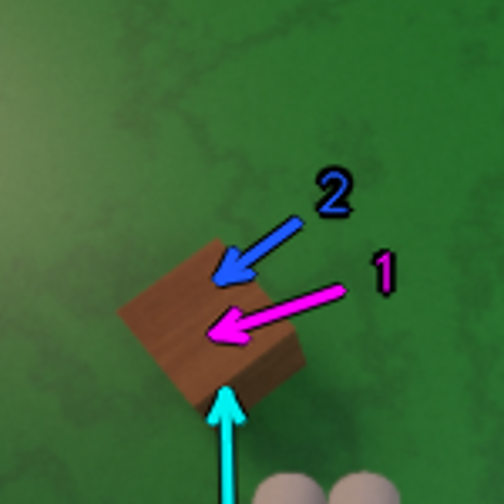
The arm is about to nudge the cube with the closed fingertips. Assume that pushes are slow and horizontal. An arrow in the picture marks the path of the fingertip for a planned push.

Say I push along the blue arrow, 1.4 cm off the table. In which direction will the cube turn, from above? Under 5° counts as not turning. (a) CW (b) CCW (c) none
b
